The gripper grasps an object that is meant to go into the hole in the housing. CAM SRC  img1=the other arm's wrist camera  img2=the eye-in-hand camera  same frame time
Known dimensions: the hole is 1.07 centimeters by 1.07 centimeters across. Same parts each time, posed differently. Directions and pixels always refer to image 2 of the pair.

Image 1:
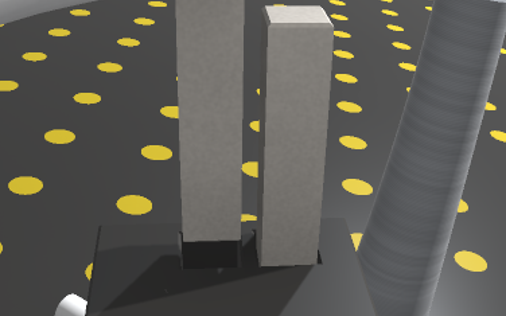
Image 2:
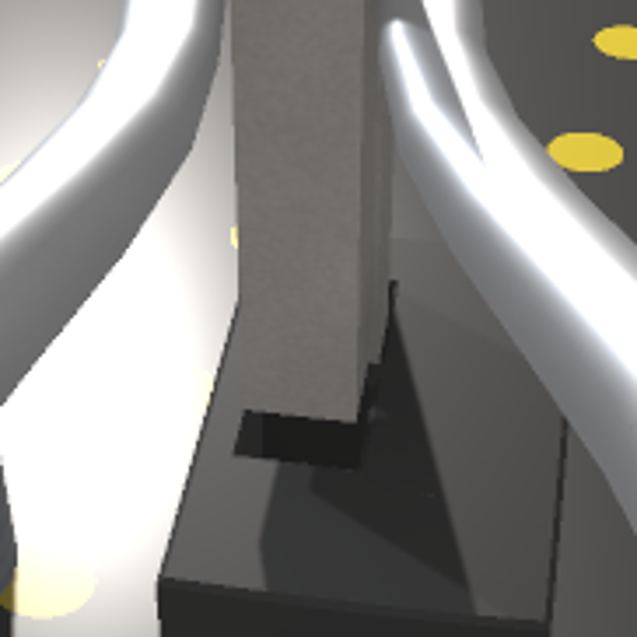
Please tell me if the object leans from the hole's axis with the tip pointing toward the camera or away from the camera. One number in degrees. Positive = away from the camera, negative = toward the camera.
0

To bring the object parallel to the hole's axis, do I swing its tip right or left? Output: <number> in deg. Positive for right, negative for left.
0

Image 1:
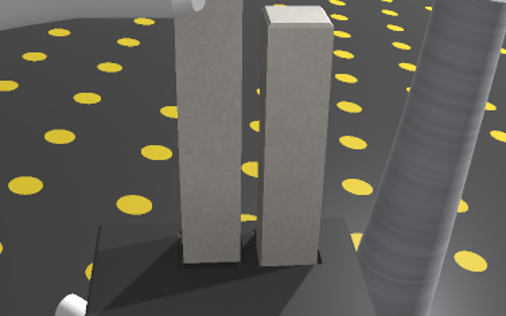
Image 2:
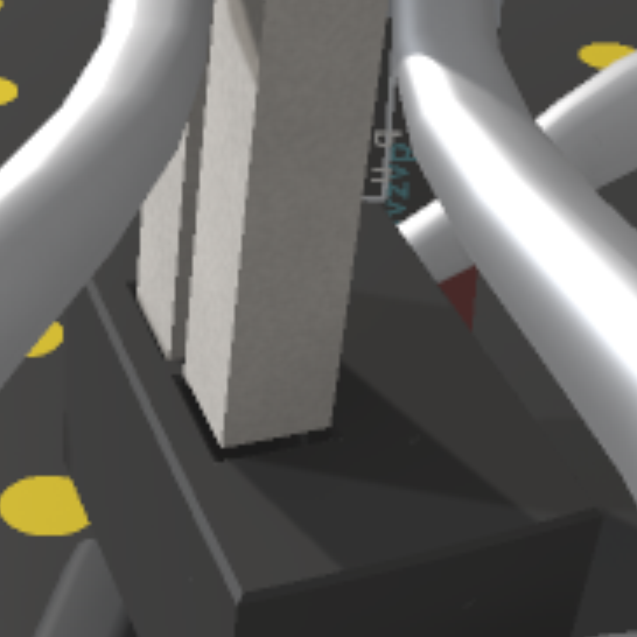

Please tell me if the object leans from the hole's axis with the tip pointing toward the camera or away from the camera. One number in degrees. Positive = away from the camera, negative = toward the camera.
0

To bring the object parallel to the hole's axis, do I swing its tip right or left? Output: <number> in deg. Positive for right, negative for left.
0
